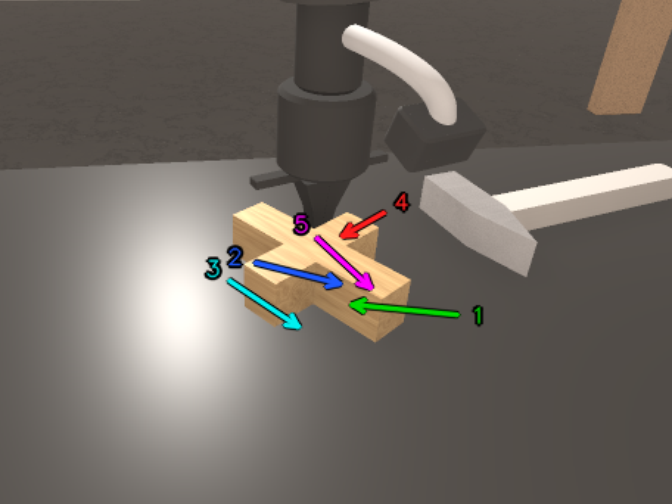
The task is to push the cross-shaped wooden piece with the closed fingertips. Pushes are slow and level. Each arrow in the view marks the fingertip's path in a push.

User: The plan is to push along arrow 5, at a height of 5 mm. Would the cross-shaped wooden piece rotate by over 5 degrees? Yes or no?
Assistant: Yes
